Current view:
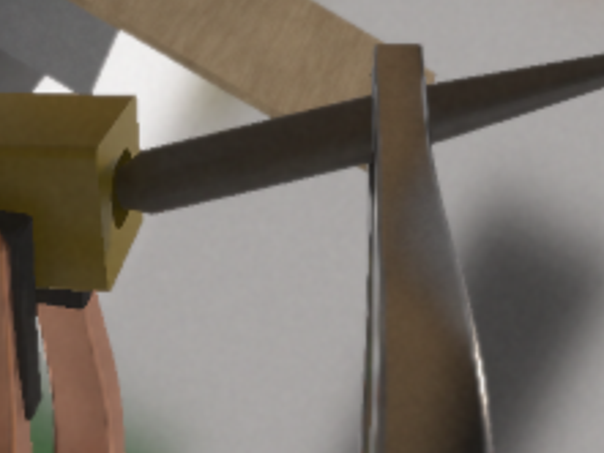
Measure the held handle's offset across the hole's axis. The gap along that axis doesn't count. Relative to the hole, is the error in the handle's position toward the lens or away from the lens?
Toward the lens
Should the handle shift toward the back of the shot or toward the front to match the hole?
Toward the back
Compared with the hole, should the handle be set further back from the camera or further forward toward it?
Further back
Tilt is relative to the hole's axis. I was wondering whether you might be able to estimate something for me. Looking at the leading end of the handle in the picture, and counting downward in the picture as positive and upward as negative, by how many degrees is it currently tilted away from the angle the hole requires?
+14.5°
